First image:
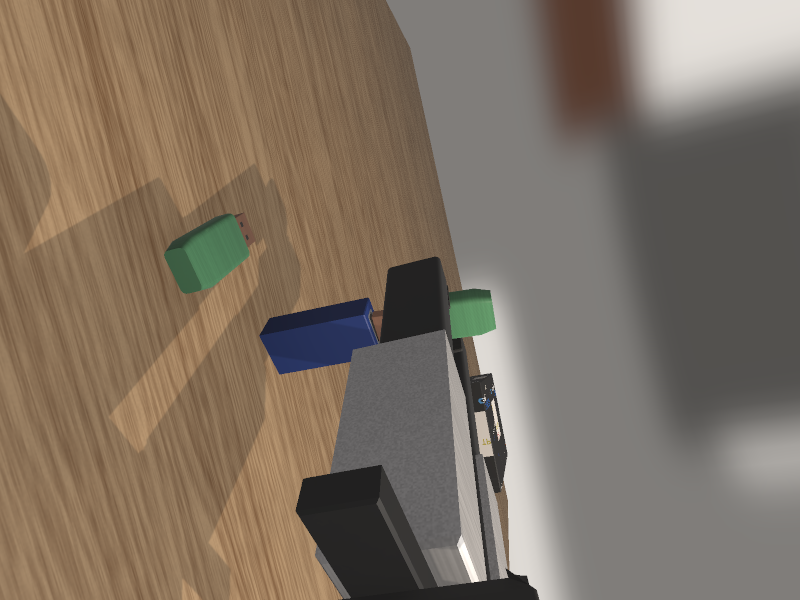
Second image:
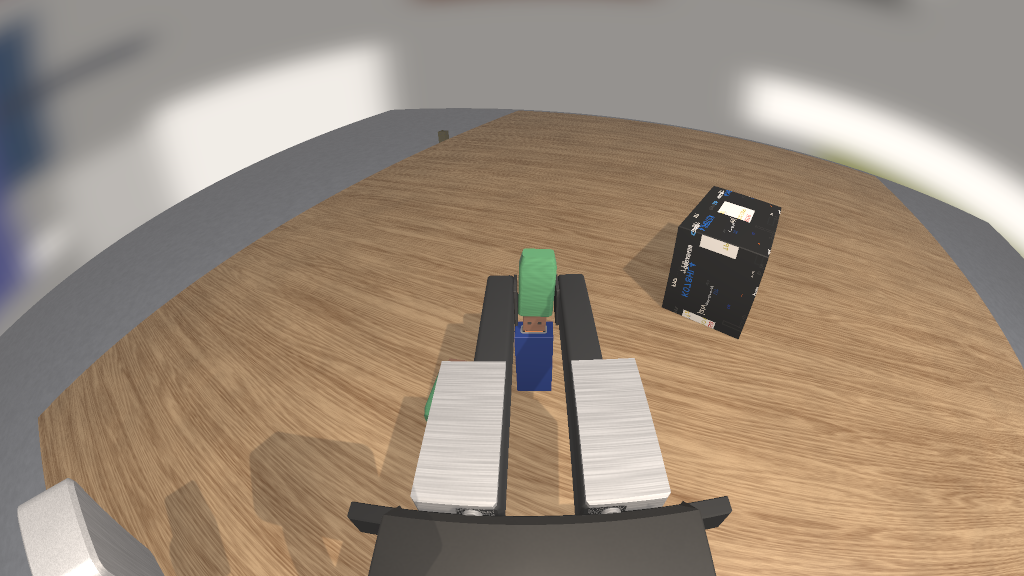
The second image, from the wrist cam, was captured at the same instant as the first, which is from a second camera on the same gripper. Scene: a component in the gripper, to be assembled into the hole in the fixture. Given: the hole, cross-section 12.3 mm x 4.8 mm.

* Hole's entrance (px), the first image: [374, 326]
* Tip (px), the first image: [375, 326]
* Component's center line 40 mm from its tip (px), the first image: [475, 312]
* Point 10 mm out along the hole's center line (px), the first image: [398, 322]
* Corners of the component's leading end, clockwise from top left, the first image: [372, 311], [380, 334], [378, 341], [371, 317]
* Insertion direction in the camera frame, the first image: [-0.95, 0.20, 0.22]
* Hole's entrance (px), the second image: [533, 329]
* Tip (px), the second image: [533, 328]
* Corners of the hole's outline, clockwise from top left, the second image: [522, 326], [545, 326], [545, 332], [522, 332]
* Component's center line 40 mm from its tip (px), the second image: [537, 265]
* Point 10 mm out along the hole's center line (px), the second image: [533, 314]
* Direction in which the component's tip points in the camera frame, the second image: [-0.02, 0.82, 0.57]
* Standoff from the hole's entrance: 0.5 mm
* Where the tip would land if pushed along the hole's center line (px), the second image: [533, 329]
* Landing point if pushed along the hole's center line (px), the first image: [374, 326]

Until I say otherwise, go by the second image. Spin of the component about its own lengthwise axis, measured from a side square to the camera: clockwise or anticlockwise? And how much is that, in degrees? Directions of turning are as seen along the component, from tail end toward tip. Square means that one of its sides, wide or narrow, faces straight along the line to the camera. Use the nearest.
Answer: Anticlockwise, 3.2°

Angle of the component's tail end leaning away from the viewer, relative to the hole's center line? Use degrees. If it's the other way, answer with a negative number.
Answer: 0.0

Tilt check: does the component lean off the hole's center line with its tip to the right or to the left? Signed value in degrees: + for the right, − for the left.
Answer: -3.3

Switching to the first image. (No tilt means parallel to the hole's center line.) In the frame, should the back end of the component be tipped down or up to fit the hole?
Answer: up
